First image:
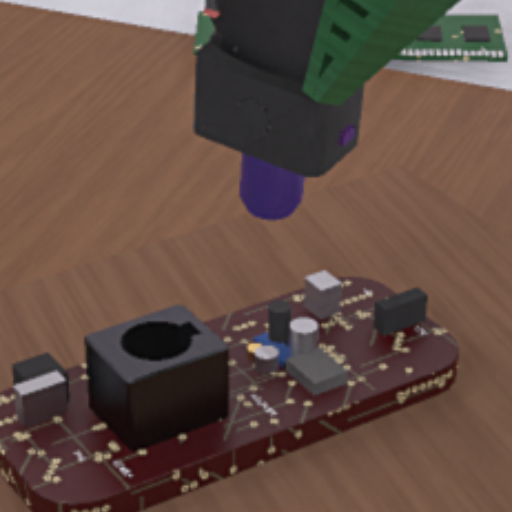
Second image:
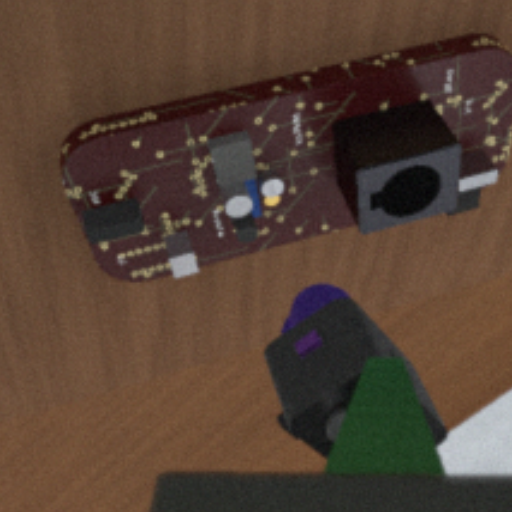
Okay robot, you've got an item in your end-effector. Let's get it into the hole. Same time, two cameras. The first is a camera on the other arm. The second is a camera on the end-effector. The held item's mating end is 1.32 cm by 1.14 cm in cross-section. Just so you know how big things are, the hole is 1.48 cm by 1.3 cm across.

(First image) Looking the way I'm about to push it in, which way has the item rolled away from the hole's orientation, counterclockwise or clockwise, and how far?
Counterclockwise, 26°.
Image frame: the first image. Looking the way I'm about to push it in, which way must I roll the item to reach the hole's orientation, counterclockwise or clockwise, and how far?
Clockwise, 26°.
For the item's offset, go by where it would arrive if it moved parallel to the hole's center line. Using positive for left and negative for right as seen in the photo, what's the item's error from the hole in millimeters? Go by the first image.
-21 mm
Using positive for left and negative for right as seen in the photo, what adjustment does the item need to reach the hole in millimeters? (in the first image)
+21 mm
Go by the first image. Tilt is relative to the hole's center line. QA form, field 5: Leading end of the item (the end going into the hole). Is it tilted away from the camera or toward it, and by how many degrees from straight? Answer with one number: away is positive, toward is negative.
5°
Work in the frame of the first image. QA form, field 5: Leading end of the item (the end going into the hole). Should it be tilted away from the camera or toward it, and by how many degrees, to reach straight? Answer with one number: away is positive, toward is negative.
-5°
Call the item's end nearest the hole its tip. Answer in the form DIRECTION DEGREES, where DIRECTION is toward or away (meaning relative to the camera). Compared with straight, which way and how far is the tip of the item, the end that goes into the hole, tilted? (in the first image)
away 5
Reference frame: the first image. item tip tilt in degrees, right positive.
-3
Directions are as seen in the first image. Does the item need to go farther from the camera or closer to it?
Closer to the camera, by 14 mm.
